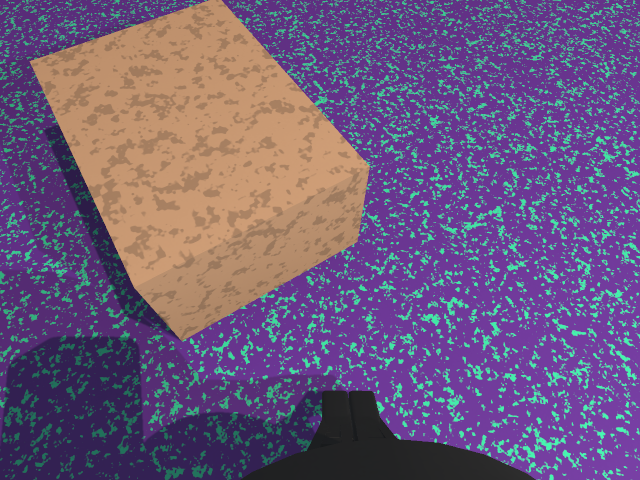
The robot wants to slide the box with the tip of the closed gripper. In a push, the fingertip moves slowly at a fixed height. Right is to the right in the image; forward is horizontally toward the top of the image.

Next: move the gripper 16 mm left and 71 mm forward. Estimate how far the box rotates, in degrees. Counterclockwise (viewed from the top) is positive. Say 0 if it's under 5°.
11
